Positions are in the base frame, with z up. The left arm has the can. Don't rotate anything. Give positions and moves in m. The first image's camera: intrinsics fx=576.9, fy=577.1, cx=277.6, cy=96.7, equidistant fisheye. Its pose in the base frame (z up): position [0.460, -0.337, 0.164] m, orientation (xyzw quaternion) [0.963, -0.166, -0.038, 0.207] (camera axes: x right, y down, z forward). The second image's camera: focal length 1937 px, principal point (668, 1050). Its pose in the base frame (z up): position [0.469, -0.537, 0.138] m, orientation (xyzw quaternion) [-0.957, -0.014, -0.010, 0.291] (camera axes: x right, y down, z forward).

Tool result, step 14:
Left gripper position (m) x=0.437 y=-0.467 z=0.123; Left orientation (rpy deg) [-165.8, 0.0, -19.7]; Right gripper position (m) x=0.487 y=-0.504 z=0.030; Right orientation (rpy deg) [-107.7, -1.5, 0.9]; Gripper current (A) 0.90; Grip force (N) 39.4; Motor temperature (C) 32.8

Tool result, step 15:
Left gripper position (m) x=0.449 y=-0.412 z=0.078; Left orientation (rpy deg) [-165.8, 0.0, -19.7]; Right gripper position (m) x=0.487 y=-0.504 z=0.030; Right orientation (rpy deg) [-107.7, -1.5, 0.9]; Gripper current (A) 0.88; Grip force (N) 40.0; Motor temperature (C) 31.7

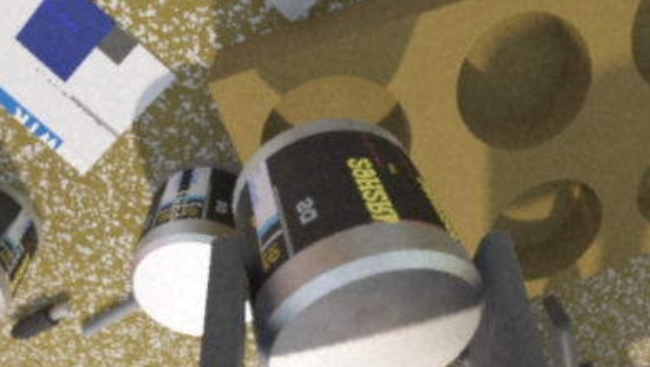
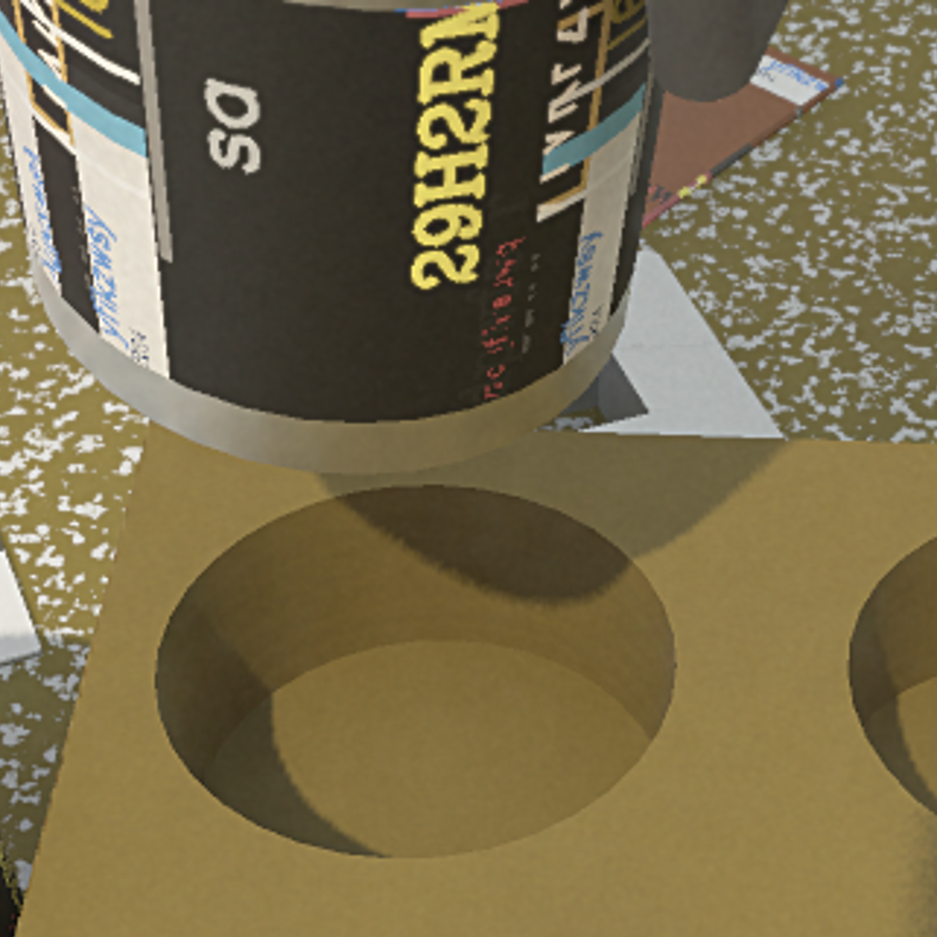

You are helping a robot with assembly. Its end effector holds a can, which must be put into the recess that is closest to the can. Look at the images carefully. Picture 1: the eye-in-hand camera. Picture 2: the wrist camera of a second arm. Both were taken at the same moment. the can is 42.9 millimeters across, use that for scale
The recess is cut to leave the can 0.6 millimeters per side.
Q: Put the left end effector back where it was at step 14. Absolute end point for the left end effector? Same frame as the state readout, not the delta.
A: x=0.437 y=-0.467 z=0.123

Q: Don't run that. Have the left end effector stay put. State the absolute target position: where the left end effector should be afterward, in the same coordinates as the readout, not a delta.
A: x=0.449 y=-0.412 z=0.078

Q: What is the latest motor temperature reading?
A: 31.7 C
